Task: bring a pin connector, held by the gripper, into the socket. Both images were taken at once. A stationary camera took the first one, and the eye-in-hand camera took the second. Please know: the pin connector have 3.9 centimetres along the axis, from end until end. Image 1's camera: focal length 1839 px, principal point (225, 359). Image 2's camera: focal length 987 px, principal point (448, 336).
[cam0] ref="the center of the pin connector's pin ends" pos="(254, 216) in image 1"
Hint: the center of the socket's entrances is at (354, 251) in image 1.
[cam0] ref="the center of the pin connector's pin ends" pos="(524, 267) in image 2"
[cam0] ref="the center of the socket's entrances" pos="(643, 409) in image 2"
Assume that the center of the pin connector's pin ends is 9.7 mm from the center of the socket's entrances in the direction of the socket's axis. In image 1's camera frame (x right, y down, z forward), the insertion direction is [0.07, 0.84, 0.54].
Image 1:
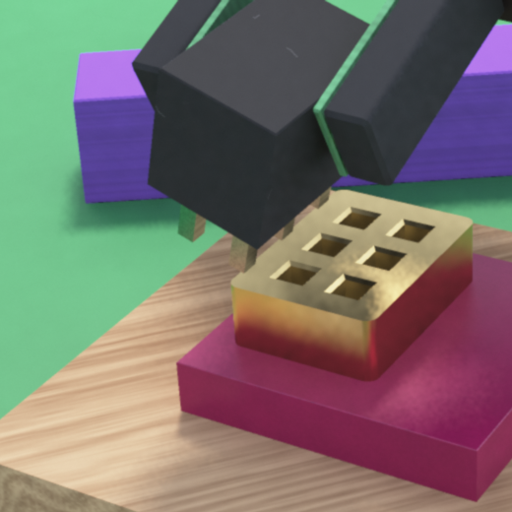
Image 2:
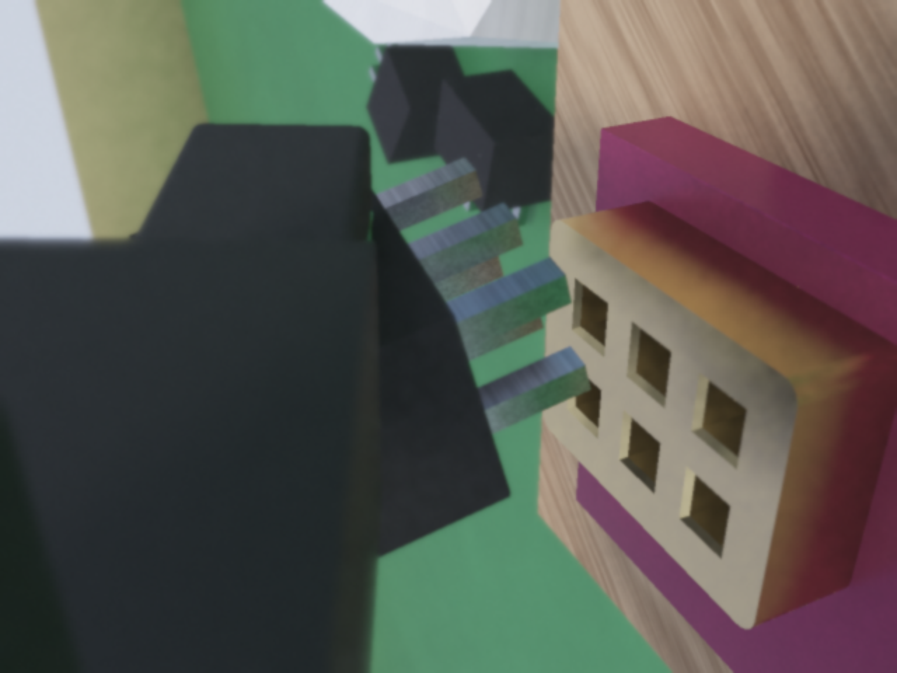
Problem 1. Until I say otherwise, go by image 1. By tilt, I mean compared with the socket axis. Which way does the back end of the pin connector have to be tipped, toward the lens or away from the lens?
Away from the lens
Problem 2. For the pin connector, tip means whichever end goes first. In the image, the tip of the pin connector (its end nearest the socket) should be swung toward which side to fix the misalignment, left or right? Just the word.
right
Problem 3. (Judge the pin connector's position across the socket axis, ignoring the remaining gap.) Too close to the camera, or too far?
Too close.
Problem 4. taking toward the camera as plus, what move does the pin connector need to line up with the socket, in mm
-1.6 mm
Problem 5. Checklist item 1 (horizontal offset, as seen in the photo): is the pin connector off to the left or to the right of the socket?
Left
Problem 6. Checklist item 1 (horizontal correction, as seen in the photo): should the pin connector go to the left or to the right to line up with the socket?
Right
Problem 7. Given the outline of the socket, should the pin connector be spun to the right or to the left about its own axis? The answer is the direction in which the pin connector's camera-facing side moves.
right
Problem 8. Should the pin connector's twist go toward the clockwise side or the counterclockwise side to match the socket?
counterclockwise
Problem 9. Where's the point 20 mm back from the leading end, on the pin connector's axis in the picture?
(267, 136)
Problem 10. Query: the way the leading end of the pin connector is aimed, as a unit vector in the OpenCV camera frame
[-0.11, 0.68, 0.73]
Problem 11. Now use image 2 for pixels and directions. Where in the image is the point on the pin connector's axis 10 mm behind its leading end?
(442, 303)
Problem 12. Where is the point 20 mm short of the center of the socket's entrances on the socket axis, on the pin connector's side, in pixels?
(487, 456)
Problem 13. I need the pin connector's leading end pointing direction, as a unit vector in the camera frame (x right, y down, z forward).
[0.91, -0.40, 0.12]
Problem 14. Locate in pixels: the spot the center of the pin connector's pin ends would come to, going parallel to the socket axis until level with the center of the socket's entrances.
(598, 250)
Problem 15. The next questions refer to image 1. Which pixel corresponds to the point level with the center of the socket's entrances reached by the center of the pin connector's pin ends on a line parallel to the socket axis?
(257, 260)
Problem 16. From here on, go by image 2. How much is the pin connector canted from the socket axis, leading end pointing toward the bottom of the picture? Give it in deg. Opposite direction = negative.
-9
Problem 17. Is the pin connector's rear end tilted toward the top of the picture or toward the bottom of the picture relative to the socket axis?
down
